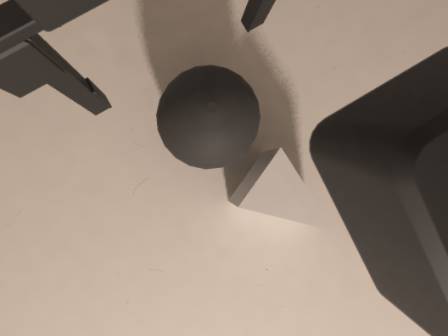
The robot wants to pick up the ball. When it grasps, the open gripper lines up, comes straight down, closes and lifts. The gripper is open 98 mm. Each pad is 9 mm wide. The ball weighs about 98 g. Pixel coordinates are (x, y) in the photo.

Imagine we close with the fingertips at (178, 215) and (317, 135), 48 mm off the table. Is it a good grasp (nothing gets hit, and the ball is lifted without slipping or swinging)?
No.
